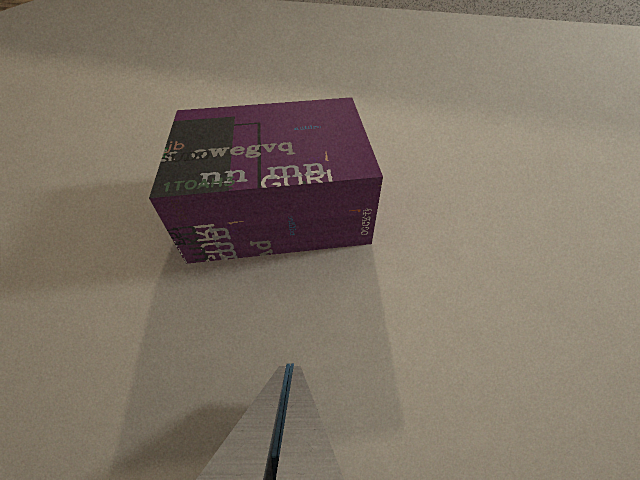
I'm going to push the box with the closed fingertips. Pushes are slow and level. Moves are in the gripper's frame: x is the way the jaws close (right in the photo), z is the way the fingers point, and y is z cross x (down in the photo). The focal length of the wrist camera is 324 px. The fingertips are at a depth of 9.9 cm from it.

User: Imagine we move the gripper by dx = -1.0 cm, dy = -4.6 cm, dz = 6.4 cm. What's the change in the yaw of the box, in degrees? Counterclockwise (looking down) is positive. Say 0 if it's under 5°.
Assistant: 0

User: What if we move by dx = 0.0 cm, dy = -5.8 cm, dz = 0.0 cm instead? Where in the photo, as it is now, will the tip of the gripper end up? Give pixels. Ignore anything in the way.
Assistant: (282, 196)

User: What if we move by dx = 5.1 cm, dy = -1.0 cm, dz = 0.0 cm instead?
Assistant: (461, 353)
